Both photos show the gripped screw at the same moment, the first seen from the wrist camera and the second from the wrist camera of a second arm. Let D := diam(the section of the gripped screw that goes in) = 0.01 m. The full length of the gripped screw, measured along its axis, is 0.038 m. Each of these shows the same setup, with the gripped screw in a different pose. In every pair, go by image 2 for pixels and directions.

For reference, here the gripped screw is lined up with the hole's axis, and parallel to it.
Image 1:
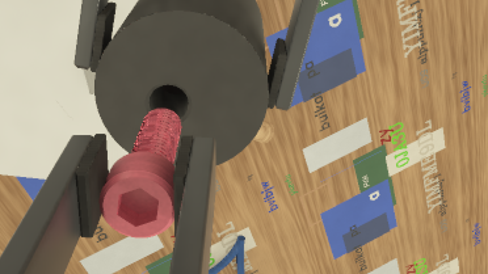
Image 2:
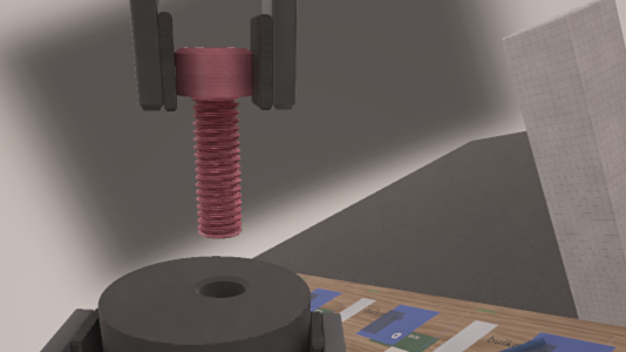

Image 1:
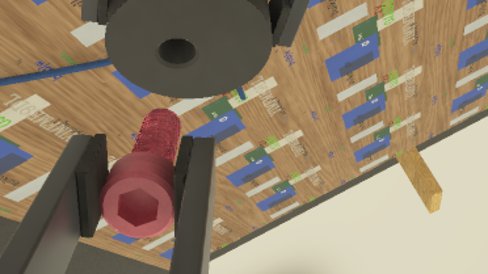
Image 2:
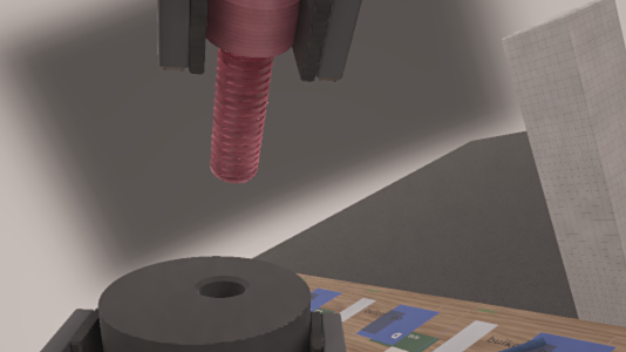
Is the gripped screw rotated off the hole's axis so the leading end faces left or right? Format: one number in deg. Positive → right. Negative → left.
-5.6
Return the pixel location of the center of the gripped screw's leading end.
(233,168)
